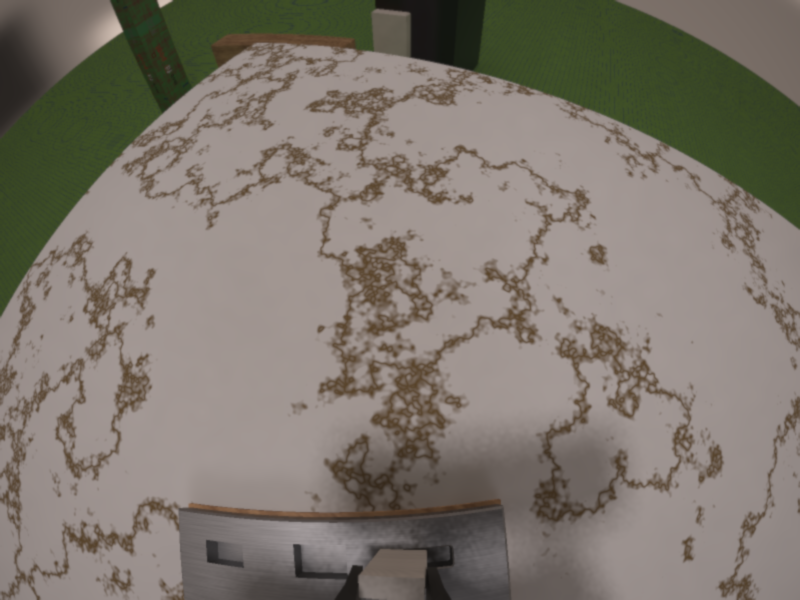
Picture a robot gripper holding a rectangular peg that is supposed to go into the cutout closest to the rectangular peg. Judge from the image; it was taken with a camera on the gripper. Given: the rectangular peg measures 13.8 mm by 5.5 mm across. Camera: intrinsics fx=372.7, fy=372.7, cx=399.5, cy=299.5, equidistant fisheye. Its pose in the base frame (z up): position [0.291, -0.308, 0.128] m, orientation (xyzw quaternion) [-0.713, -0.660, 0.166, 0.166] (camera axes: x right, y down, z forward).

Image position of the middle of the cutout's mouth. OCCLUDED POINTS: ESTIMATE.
(427, 558)
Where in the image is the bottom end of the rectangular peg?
(403, 558)
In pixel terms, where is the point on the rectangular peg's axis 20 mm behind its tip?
(396, 574)
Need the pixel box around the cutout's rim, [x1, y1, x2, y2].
[401, 545, 453, 570]
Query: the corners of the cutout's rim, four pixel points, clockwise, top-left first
(401, 550), (451, 545), (453, 565), (402, 570)
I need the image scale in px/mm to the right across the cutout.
3.4
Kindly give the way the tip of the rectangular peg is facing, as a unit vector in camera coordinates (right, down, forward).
[0.08, 0.46, 0.88]
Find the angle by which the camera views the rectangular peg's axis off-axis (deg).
13°
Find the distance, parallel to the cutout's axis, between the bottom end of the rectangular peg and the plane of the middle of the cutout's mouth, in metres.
Can't tell exactly from nearly end-on: roughly 0.0000 to 0.0110 m. A side view would help.
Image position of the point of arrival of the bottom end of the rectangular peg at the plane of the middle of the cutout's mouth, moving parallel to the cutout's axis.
(403, 557)
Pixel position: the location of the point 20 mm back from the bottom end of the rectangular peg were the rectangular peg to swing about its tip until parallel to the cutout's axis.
(402, 574)
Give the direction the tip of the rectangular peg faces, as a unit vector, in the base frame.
[0.02, 0.06, -1.00]
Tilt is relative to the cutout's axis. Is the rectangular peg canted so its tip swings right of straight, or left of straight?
Right
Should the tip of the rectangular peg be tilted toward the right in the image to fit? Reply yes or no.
no
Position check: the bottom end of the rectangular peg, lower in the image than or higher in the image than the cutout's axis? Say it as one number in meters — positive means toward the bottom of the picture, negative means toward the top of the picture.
-0.0004
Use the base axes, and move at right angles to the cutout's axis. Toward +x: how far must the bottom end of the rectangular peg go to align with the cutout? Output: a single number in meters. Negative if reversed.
0.0009
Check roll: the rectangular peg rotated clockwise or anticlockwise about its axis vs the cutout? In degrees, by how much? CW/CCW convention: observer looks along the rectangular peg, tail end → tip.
Clockwise, 5°
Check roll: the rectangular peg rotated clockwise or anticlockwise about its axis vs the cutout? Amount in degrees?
Clockwise, 5°
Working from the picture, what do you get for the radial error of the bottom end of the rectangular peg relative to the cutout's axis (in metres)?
0.0071 m
